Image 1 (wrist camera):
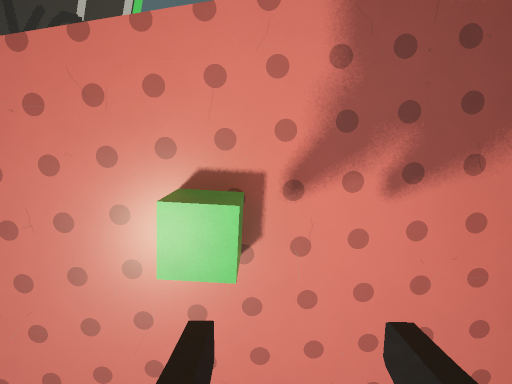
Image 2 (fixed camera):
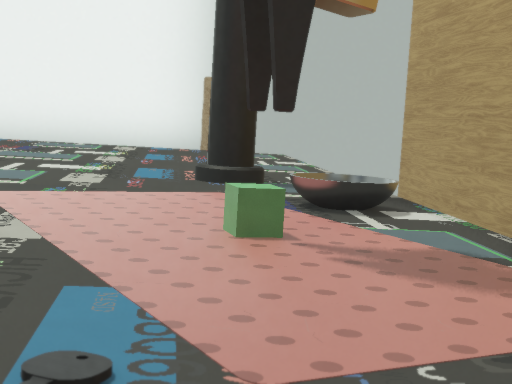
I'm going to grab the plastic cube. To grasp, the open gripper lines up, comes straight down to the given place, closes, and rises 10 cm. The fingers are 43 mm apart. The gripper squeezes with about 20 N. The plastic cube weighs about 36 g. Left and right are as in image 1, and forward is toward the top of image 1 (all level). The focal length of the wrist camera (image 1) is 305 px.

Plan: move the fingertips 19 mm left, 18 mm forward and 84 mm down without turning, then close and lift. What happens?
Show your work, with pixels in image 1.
Open fingertips: [200, 203] and [284, 203]
Their height above the table: 3 mm
Way in: a finger hits the plastic cube at [175, 228].
Answer: A finger hits the plastic cube on the way in.

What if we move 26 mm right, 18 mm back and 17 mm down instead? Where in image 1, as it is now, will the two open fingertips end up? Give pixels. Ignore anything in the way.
[303, 355] and [439, 357]

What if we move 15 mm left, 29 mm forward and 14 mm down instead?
[167, 213] and [319, 214]
